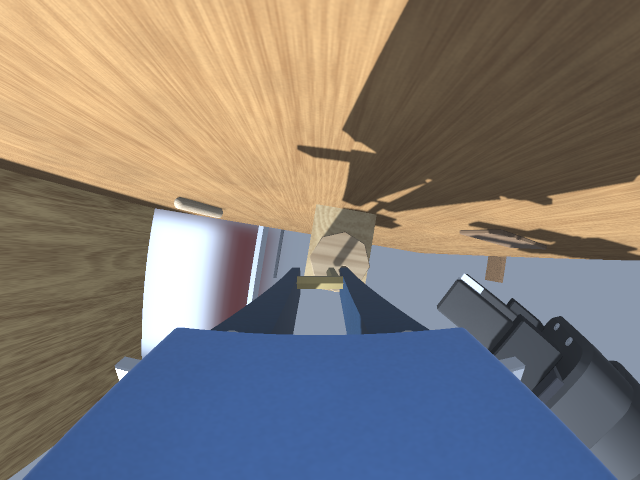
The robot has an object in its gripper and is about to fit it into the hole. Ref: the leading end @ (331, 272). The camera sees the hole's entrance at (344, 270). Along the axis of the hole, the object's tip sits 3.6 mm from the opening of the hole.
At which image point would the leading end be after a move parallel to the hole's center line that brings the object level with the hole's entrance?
(331, 271)
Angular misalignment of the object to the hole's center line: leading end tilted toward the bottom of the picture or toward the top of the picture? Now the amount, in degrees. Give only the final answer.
Up, 1°
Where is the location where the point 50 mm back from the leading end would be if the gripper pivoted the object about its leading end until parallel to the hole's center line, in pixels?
(335, 280)
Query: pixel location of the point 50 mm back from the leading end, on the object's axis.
(335, 281)
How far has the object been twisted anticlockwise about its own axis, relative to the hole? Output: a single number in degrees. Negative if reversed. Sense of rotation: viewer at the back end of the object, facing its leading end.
10
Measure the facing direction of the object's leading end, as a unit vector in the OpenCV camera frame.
[0.00, 0.02, 1.00]
